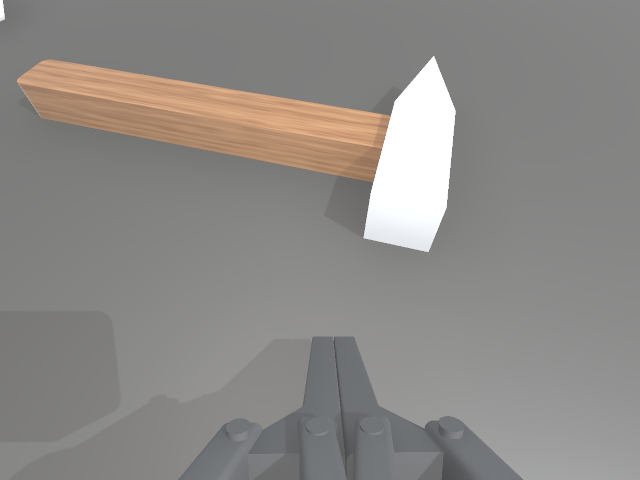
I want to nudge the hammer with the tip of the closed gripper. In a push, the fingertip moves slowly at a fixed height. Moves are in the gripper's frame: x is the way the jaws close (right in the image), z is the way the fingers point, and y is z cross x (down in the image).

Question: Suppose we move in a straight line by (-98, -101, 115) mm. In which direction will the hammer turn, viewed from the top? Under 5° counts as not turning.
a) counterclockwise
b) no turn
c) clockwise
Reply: c

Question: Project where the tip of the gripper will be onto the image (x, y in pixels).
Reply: (144, 91)

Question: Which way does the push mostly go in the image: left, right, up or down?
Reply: up

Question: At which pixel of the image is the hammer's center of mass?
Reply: (389, 149)
